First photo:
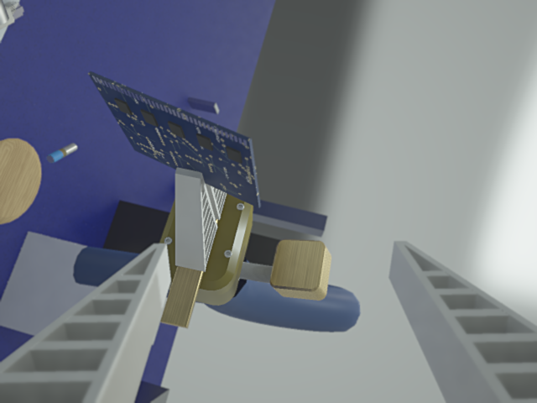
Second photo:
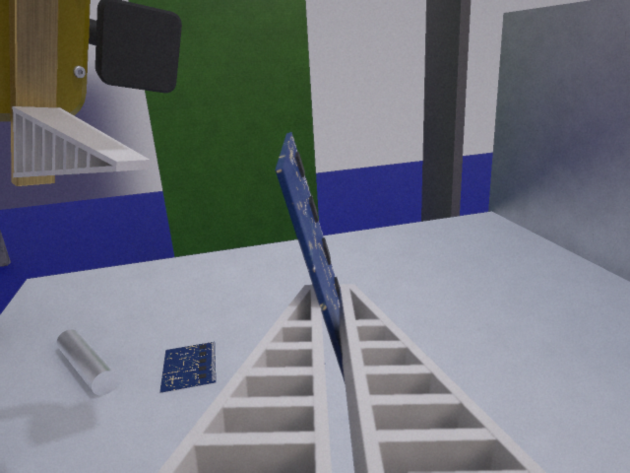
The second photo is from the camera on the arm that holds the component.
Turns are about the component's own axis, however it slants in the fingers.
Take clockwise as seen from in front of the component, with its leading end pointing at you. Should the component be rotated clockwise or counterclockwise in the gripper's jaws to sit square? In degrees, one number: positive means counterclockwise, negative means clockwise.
+16.3
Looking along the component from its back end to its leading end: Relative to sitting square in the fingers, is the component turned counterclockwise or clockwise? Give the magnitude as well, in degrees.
Counterclockwise, 16.3°
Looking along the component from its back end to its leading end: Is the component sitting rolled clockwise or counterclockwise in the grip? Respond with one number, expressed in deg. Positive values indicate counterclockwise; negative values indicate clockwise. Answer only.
+16.3
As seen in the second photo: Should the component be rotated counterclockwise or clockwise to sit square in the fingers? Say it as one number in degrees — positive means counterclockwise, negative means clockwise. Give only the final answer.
-16.3
